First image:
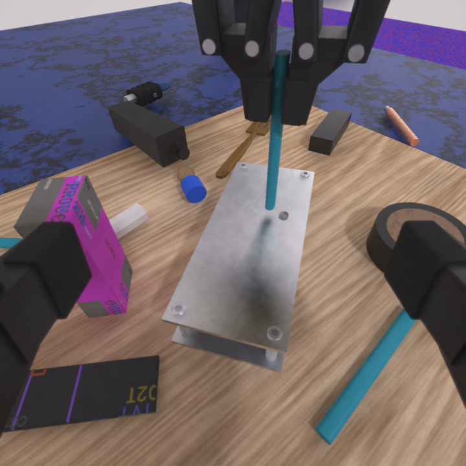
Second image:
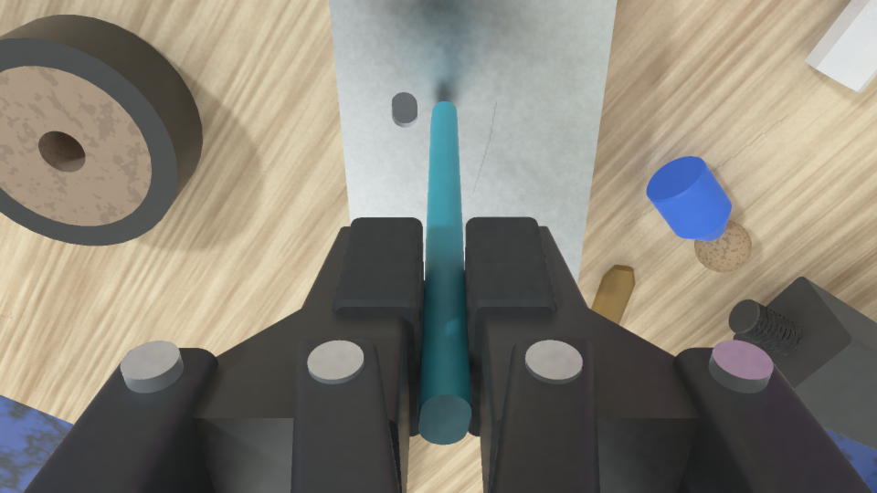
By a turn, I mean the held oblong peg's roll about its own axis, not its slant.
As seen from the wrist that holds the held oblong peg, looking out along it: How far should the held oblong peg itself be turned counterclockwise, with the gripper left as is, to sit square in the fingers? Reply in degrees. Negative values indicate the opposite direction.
7.3

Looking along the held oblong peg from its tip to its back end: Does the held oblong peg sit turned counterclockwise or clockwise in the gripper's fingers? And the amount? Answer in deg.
counterclockwise, 7.3°

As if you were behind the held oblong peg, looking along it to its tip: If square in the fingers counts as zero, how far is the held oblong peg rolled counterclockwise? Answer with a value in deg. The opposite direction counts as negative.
-7.3
